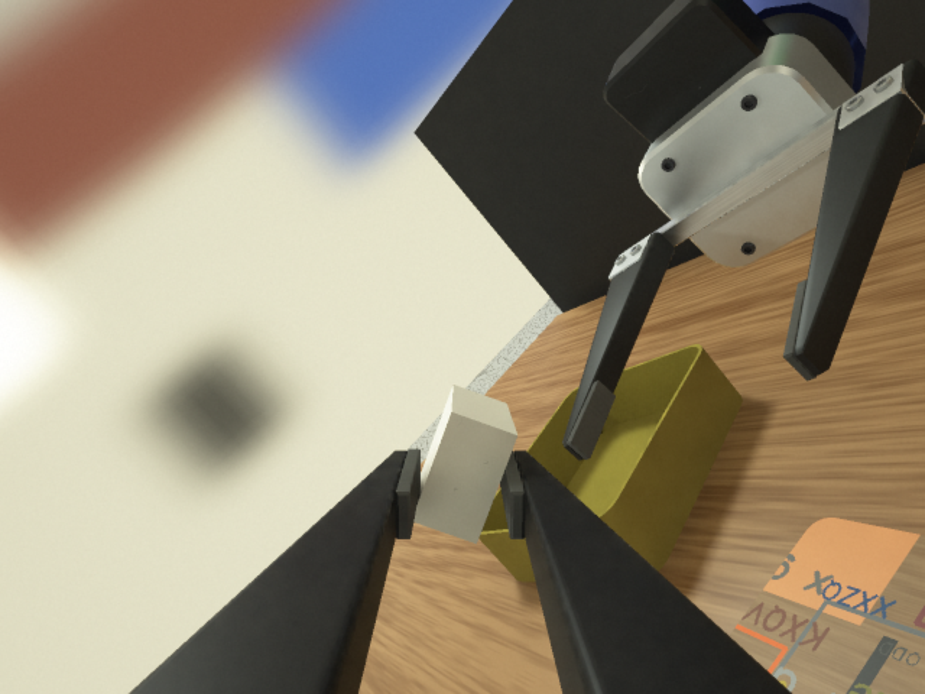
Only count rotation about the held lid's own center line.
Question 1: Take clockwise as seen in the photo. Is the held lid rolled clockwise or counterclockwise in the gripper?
Clockwise
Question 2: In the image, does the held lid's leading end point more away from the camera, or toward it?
Away
